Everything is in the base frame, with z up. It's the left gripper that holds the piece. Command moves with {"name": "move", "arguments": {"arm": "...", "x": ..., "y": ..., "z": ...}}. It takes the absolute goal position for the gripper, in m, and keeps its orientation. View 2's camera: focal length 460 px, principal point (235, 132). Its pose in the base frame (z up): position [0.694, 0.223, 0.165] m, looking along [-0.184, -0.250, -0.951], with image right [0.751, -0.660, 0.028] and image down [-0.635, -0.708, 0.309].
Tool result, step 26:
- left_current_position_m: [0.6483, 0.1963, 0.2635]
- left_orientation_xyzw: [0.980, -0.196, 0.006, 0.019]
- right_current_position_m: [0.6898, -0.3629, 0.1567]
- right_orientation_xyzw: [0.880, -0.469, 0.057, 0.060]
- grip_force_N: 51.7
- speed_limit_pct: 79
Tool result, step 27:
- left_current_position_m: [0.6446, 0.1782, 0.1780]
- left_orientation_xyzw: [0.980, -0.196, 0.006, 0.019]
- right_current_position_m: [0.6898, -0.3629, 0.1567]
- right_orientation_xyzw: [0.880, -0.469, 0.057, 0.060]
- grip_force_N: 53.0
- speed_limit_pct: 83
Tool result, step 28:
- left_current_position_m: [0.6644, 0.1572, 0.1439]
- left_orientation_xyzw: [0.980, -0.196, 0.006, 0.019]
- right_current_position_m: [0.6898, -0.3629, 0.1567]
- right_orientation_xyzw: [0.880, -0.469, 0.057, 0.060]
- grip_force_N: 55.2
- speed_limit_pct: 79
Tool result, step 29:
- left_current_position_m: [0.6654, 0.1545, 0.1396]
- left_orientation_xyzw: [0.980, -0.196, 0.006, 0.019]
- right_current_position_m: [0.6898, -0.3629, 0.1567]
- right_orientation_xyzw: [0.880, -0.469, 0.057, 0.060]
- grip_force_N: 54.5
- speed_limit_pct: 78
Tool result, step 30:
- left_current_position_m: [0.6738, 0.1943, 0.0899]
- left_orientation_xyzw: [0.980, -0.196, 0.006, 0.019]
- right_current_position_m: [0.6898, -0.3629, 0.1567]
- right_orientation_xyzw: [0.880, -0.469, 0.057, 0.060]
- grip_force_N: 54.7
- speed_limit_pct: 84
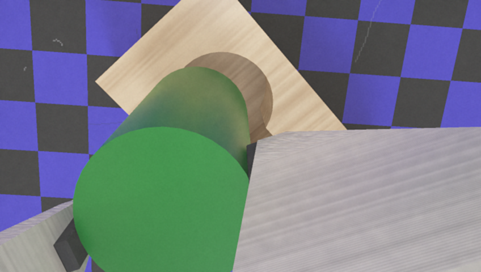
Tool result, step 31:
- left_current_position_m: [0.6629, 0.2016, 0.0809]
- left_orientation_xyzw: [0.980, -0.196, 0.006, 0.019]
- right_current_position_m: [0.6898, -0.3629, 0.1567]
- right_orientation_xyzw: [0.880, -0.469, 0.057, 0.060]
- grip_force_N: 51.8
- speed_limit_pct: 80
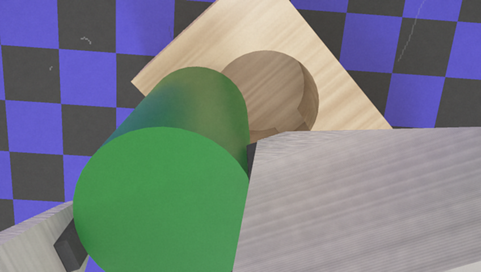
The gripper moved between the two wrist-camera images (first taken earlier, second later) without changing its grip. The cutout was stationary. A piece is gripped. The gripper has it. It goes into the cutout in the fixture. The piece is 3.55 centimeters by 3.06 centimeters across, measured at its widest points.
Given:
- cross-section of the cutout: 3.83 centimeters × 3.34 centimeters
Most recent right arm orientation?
[0.880, -0.469, 0.057, 0.060]
